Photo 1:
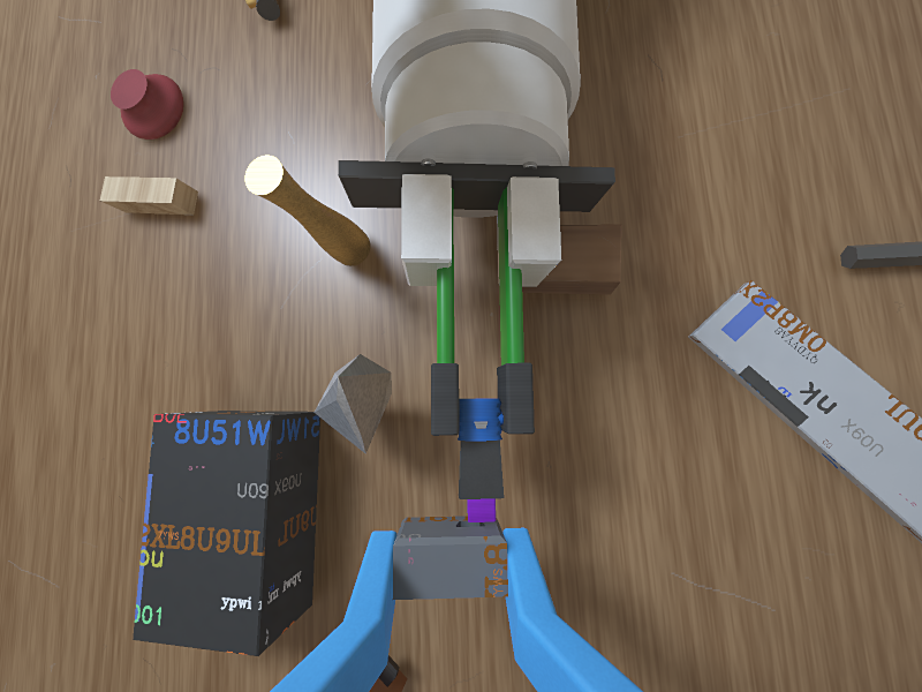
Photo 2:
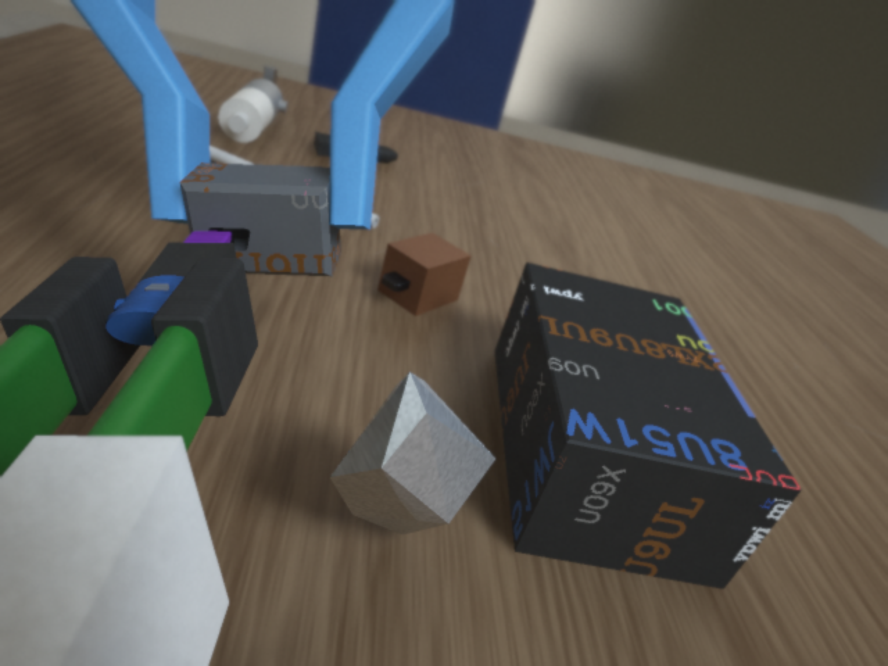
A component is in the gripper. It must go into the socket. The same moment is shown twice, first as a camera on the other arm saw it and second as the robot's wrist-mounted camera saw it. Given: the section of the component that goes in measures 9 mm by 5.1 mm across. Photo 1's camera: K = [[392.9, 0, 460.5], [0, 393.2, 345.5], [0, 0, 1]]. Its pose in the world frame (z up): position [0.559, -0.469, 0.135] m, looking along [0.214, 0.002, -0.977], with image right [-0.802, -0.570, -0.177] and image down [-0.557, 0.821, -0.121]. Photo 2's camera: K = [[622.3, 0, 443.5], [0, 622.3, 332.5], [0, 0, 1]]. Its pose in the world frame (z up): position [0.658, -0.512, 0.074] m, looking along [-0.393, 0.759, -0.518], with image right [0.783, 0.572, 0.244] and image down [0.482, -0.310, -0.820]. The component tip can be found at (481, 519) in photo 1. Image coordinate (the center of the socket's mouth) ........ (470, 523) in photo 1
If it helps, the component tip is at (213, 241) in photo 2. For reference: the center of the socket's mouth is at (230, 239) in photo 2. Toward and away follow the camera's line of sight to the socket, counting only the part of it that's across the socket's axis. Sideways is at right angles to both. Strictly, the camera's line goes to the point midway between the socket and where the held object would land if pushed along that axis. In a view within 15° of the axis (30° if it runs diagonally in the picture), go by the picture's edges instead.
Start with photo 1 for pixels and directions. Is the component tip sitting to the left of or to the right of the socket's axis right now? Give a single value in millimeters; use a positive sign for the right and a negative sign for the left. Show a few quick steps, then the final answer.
Tip at (481, 519), socket at (470, 523)
Gap along the axis ≈ 1.1 mm
Pushed straight in, it lands at (481, 523)
Its miss has a component of 10.9 px to the right
Scale that way ≈ 3.11 px/mm
Offset = 10.9 / 3.11 = 3.5 mm
Answer: 3.5

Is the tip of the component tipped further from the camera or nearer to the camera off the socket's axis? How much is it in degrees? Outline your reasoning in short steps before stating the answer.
If it were straight, the component would be seen about 73° from end-on
It's seen about 73° from end-on
Its tail end leans 73 - 73 = 0°
Answer: 0°

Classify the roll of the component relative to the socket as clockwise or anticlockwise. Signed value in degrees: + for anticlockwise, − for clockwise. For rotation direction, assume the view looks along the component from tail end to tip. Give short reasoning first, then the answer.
Across its tip, its midline runs from (467, 520) to (494, 519)
Matched to the socket, that would run from (467, 520) to (495, 519)
So it's rolled about 2° anticlockwise
Answer: 2
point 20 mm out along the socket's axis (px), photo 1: (469, 459)
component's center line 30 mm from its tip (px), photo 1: (479, 424)
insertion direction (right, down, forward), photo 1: [0.01, 0.99, -0.12]
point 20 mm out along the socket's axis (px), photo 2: (201, 278)
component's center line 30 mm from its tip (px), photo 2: (163, 305)
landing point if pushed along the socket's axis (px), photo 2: (215, 239)
